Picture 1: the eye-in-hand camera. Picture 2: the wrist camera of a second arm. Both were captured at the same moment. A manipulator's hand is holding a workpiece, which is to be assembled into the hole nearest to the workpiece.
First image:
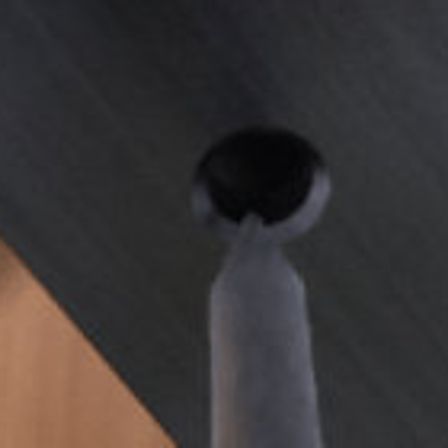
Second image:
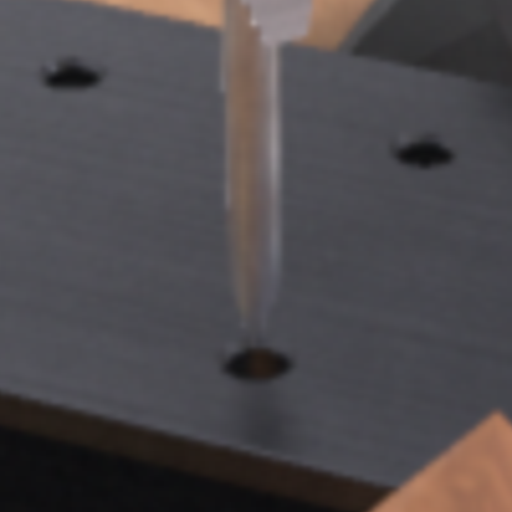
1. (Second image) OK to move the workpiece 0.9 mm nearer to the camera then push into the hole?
No. That move goes the wrong way. Move the workpiece 0.9 mm further from the camera. Then slide it straight in.
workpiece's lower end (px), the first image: (251, 219)
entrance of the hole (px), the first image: (260, 187)
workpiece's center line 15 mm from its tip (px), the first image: (262, 370)
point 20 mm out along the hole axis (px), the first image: (274, 380)
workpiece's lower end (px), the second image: (255, 345)
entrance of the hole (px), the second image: (257, 358)
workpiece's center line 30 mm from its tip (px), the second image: (251, 113)
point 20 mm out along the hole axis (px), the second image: (251, 207)
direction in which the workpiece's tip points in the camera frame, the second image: [-0.07, 0.82, 0.57]
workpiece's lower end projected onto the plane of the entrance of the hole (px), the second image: (255, 363)
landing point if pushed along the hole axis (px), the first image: (250, 198)
